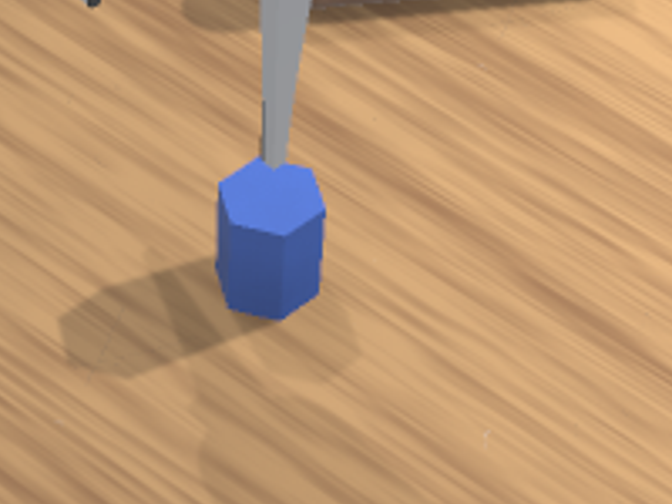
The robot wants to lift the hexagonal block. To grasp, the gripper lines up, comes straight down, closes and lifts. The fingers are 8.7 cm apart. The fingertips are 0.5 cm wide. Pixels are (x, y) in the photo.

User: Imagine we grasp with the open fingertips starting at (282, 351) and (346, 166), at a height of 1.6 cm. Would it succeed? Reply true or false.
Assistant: false
